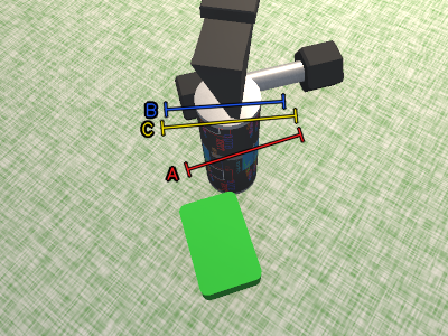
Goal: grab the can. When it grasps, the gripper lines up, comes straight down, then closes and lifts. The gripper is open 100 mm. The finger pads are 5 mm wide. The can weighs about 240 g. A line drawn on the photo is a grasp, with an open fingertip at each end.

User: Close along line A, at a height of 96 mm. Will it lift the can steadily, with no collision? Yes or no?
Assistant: No
